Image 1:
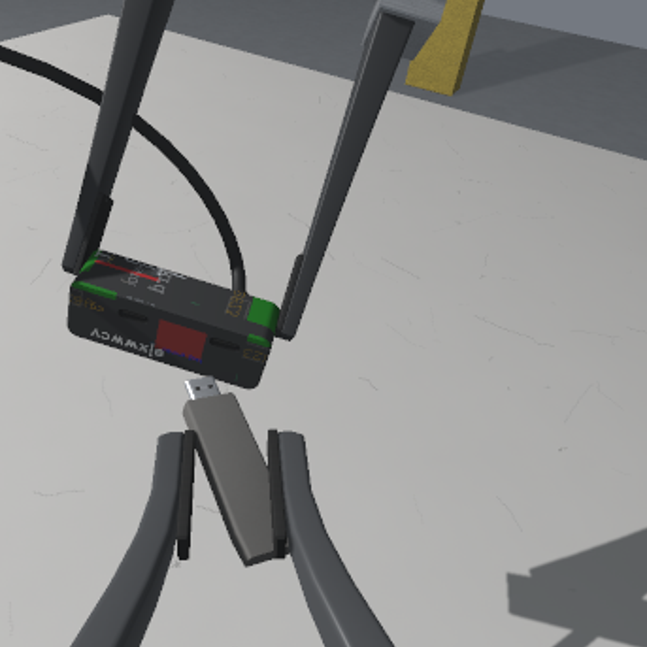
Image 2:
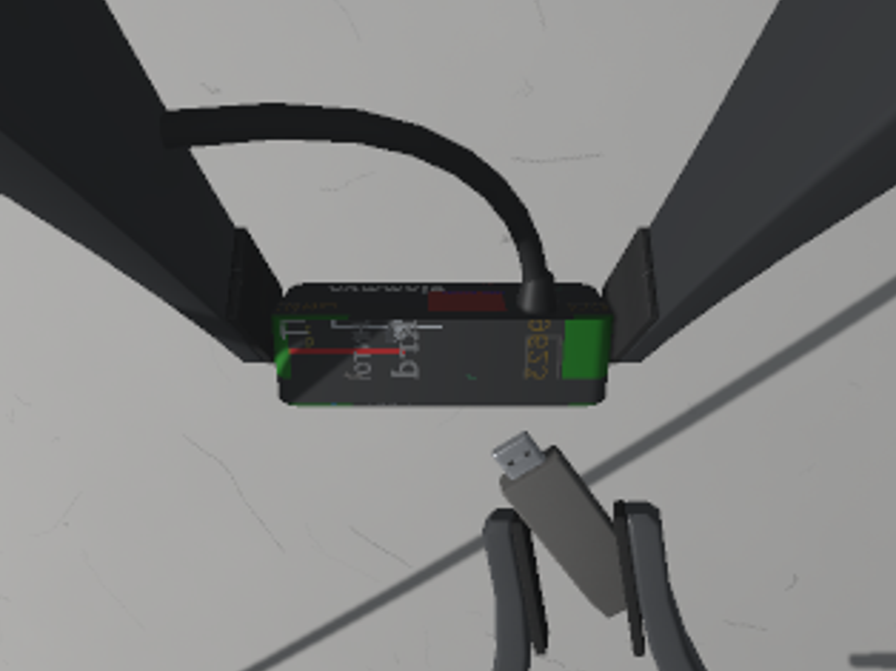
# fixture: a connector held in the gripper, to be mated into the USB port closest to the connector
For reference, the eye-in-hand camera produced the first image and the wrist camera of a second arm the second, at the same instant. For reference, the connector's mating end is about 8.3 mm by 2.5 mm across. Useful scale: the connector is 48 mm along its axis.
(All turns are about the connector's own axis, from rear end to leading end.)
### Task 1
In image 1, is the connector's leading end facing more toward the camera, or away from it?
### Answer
away
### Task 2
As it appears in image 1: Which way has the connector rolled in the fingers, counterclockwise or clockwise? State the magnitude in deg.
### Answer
14° clockwise
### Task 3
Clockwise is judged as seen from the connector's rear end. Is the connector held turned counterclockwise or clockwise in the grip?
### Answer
clockwise
